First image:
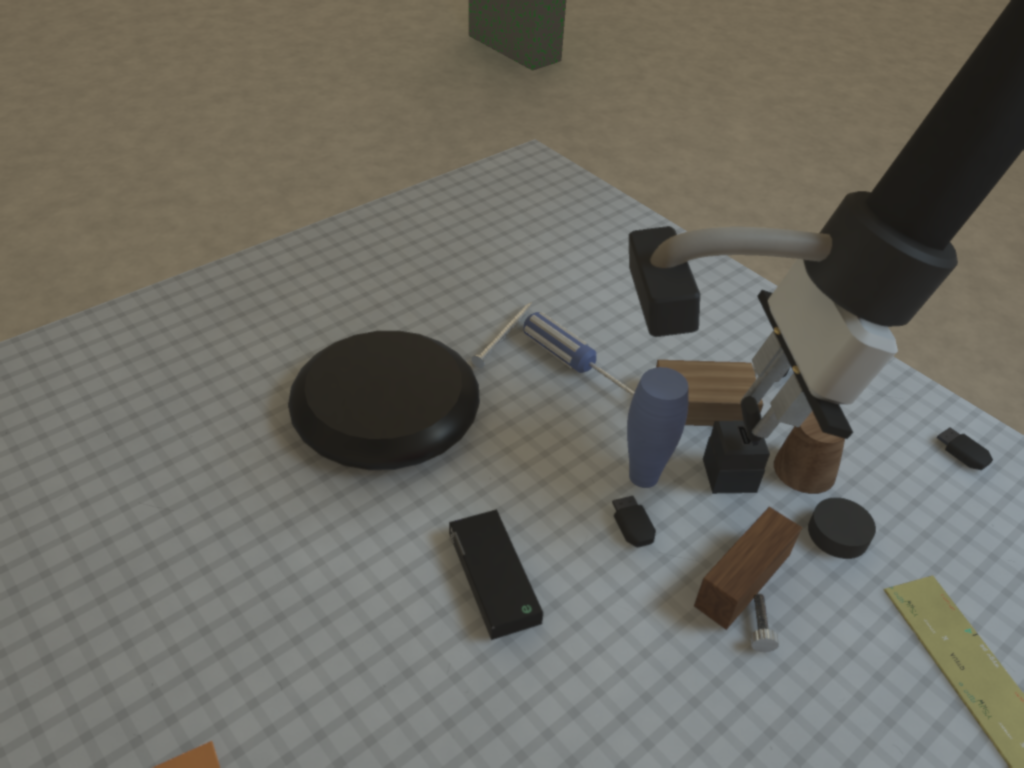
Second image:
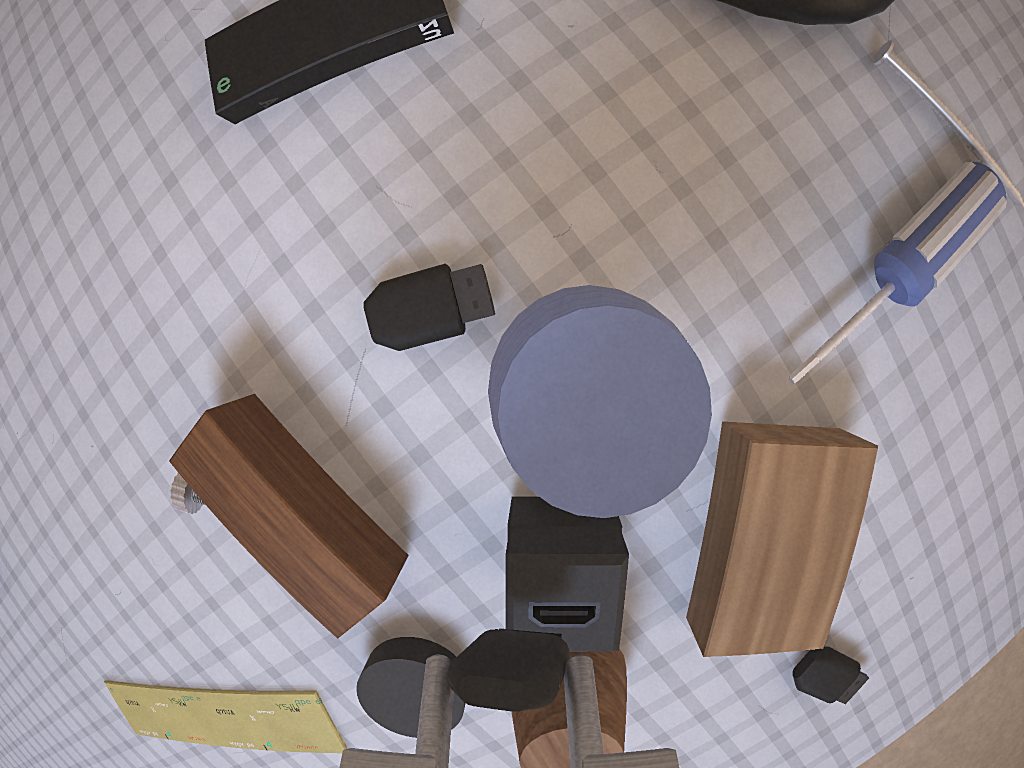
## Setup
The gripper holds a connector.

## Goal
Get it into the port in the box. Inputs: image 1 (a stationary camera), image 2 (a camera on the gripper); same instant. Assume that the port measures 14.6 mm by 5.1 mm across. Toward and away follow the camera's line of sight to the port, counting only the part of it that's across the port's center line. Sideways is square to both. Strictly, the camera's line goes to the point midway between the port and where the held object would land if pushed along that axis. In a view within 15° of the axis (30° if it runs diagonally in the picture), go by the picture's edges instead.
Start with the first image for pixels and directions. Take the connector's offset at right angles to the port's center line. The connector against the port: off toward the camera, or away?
toward the camera
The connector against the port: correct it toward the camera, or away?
away
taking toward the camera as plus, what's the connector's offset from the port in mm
+6.0 mm
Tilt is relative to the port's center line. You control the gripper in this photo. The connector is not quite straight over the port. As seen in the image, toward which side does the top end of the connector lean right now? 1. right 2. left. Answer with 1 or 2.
2
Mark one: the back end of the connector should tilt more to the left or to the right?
right
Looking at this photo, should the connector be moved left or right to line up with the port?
It should be moved left.
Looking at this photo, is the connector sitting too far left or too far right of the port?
It's sitting too far right.
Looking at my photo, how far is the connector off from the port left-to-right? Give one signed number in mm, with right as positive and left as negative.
+5.1 mm
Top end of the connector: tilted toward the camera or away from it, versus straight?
Toward
